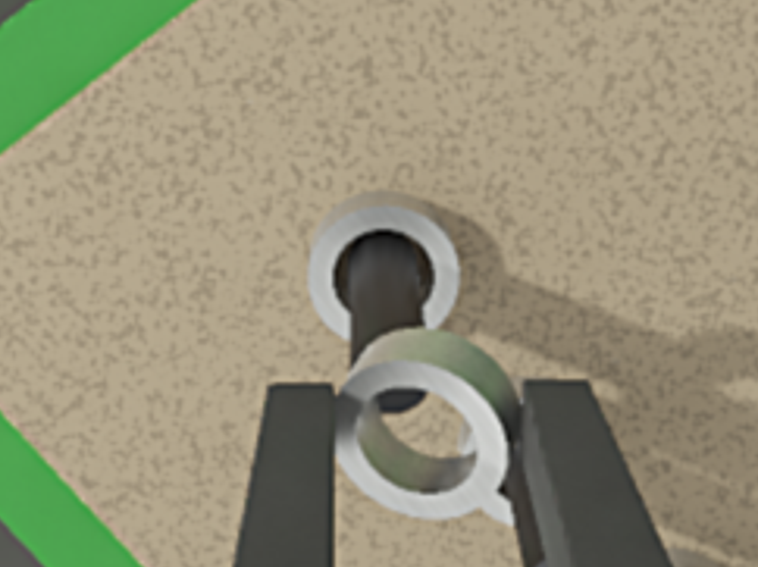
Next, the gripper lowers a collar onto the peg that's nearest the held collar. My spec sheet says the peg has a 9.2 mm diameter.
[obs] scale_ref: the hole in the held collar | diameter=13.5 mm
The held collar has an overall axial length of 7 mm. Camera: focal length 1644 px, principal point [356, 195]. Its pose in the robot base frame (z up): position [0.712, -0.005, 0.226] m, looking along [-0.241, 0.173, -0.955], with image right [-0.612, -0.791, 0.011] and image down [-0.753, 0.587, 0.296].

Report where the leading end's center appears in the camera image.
[435, 405]
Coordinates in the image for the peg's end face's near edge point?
[387, 339]
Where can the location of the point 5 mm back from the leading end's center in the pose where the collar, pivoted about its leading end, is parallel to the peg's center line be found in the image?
[438, 424]
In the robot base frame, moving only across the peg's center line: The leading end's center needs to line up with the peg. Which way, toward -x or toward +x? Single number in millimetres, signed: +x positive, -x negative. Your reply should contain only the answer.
4.3
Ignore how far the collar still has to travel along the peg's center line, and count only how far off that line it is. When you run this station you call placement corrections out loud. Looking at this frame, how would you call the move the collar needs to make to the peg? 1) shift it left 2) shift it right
1
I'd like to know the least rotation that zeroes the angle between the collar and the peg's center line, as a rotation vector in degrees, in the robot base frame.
[21, -5, 0]
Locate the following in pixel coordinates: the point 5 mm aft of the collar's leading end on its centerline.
[422, 429]
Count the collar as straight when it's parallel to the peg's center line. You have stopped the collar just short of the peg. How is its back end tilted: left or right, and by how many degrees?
Left, 20°
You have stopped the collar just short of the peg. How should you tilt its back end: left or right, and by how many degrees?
Right, 20°
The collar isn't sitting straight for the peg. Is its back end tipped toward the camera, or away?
Away
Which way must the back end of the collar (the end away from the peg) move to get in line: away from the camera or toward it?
Toward it
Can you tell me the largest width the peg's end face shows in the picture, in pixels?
82 px
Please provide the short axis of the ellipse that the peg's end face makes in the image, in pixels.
75 px
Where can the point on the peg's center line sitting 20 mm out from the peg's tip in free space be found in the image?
[397, 458]
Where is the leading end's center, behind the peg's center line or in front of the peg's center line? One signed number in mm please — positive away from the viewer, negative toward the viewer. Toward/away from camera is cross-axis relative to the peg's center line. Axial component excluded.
2.2
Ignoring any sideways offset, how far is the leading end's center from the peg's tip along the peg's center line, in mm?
3.6 mm
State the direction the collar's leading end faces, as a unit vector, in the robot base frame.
[-0.09, -0.36, -0.93]
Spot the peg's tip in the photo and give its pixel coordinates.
[391, 377]
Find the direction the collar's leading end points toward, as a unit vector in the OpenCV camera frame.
[0.32, -0.42, 0.85]
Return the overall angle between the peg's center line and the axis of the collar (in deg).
21°
